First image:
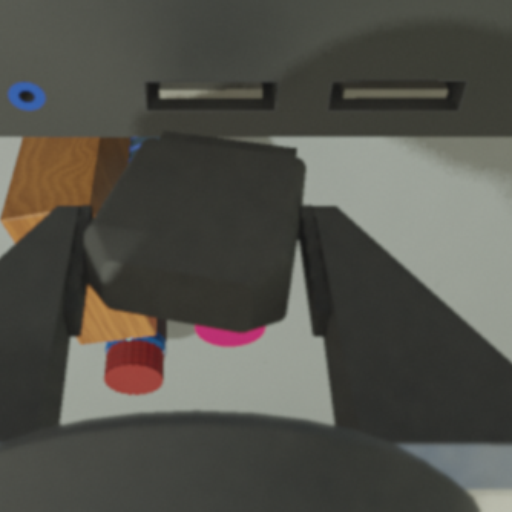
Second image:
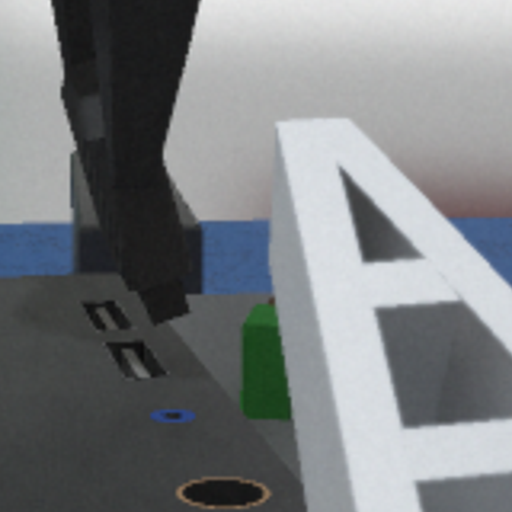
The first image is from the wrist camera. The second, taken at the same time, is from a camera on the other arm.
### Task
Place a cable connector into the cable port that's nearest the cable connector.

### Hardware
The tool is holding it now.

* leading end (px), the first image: (228, 154)
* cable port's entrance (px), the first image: (211, 96)
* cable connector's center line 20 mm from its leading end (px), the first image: (211, 201)
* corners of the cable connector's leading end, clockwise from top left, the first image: (164, 130), (297, 147), (294, 179), (163, 161)
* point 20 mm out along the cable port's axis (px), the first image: (212, 157)
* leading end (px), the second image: (157, 290)
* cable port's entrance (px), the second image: (135, 359)
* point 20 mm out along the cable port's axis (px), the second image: (134, 265)
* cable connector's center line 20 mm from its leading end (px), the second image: (133, 206)
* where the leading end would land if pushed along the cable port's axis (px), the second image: (157, 353)
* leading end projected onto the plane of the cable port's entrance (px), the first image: (226, 113)
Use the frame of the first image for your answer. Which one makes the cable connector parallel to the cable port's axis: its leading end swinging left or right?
left
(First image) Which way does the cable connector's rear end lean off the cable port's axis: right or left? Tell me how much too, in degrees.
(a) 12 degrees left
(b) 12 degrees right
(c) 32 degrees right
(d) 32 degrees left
a
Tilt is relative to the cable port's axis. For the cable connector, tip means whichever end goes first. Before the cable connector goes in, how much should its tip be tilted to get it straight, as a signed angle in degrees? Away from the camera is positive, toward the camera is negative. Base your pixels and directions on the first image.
-17°
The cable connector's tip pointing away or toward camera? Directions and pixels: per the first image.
away
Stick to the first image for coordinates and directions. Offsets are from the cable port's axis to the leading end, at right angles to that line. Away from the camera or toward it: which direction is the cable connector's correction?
Toward the camera.
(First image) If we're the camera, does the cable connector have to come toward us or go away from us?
toward us
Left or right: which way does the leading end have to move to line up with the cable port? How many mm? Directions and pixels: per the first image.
3.5 mm left
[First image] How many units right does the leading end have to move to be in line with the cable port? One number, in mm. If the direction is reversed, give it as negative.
-3.5
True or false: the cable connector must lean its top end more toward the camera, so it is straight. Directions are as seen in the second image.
False
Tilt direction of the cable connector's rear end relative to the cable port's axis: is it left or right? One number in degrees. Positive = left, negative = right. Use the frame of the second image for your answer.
14
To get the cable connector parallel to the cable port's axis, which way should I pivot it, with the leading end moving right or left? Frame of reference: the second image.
left
